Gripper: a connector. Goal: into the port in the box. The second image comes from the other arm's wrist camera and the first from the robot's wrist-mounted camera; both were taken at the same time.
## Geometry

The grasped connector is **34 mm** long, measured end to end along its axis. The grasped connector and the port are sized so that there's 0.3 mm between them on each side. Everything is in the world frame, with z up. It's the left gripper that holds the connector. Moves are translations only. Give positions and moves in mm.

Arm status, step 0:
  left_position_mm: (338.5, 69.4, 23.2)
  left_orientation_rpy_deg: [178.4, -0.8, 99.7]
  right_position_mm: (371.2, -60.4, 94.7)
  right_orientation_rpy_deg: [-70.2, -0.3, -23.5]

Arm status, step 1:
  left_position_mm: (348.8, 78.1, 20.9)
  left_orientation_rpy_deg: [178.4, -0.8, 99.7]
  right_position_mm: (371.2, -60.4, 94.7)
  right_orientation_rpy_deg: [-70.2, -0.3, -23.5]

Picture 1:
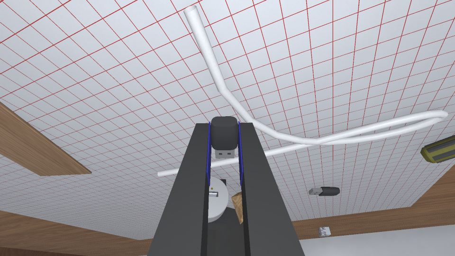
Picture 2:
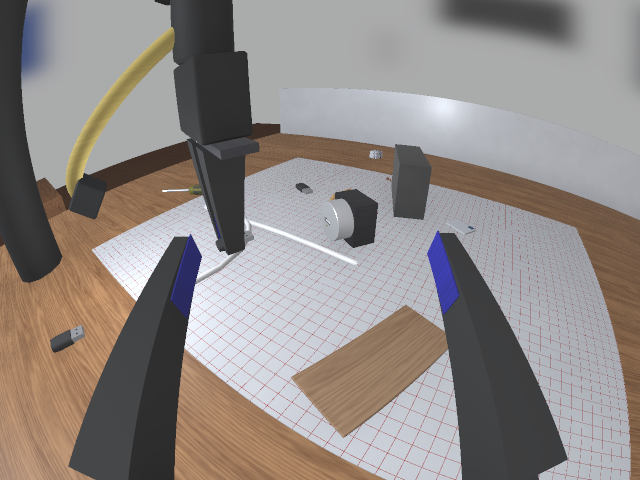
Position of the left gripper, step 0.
(338.5, 69.4, 23.2)

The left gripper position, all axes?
(348.8, 78.1, 20.9)
